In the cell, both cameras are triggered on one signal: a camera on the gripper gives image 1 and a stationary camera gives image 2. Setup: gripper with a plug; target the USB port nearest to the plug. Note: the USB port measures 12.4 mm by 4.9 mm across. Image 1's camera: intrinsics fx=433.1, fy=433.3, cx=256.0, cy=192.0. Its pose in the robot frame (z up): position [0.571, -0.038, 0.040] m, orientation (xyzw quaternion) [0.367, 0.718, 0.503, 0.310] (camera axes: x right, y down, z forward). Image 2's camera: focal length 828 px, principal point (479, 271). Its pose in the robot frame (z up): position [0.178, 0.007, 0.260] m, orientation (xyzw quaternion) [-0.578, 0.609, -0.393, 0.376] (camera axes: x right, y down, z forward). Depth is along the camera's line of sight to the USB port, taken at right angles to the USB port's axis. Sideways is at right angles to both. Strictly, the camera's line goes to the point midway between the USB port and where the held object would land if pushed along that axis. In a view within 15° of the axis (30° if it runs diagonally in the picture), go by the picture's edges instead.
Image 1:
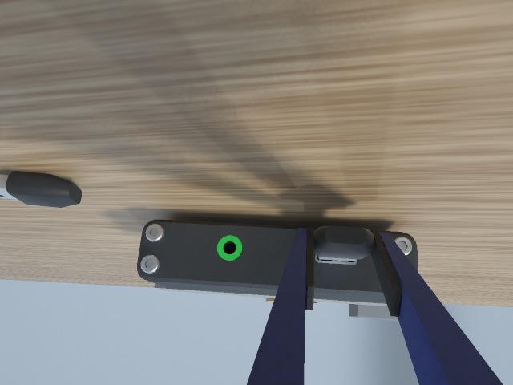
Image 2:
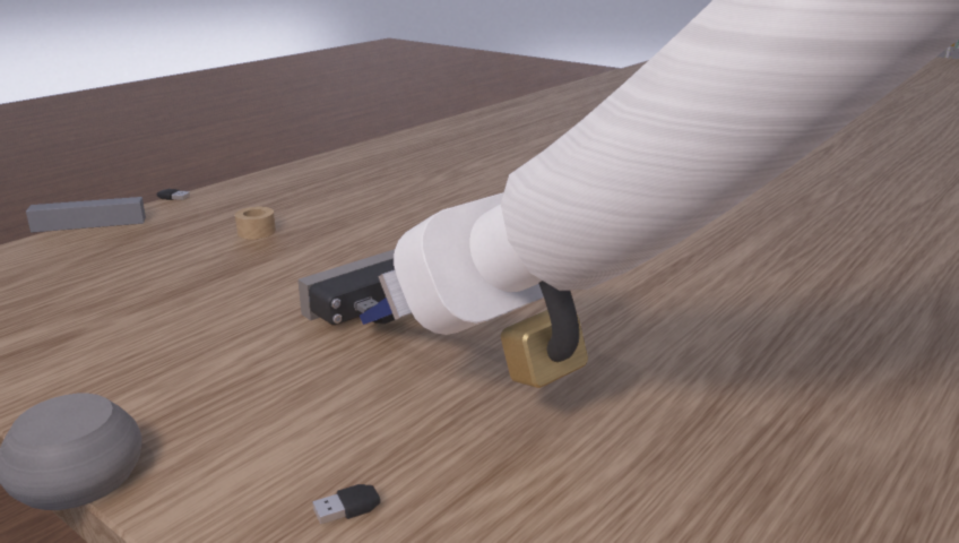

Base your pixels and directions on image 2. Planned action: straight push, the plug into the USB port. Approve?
Yes. It's lined up and straight, so slide it straight in.

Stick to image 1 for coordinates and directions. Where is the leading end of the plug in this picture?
(336, 253)

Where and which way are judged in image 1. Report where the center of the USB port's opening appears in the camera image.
(336, 254)

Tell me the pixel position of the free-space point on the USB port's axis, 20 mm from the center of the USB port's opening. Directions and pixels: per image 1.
(341, 242)

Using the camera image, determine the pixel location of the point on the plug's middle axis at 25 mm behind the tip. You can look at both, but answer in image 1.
(344, 238)

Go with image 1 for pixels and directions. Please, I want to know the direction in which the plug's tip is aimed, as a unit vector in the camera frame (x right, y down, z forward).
[0.09, 0.31, 0.95]

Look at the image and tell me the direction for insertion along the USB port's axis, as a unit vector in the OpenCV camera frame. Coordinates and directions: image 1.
[0.09, 0.31, 0.95]

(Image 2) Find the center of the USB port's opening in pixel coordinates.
(363, 303)

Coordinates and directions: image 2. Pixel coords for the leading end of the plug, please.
(364, 304)

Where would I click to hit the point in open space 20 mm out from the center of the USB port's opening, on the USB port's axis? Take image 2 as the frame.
(380, 313)

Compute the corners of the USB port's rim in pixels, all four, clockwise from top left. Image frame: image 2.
(355, 302), (371, 297), (371, 304), (355, 309)

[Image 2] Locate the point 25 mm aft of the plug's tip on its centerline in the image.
(385, 316)

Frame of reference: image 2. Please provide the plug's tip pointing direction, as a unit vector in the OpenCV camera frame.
[-0.65, -0.31, 0.69]

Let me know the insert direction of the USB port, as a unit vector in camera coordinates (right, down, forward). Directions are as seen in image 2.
[-0.65, -0.31, 0.69]

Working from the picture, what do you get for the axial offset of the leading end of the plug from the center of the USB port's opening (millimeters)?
1 mm

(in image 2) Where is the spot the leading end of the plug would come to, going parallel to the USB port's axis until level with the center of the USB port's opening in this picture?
(363, 303)

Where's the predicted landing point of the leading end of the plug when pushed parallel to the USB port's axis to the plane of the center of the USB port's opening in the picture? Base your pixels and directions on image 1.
(336, 254)

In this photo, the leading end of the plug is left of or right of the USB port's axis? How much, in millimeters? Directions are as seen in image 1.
0 mm

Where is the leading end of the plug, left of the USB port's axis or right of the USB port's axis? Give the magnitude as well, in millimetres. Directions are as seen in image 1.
0 mm
